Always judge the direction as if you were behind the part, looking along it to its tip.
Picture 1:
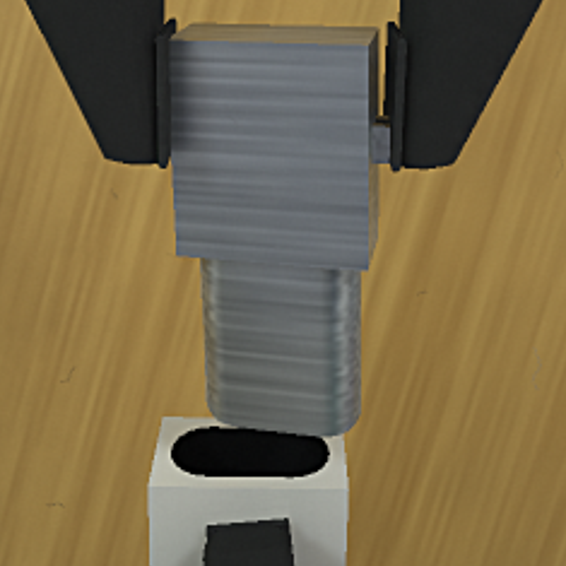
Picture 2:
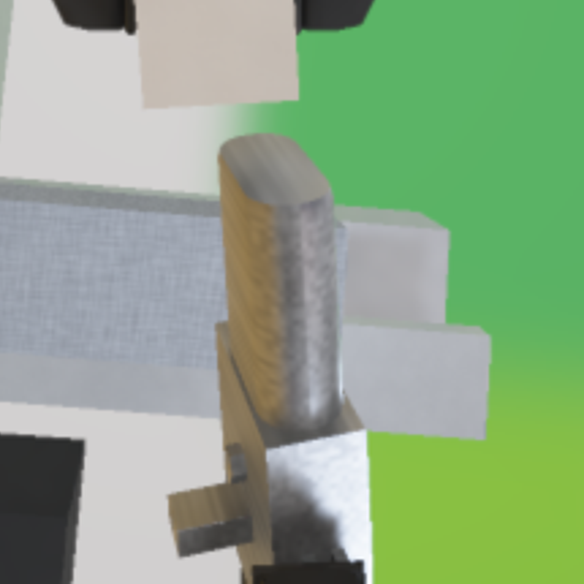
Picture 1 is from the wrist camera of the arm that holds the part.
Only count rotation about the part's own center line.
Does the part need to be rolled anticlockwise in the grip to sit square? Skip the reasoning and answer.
yes

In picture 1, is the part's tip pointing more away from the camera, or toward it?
away

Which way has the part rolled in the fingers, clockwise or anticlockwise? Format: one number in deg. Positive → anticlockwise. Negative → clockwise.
-12
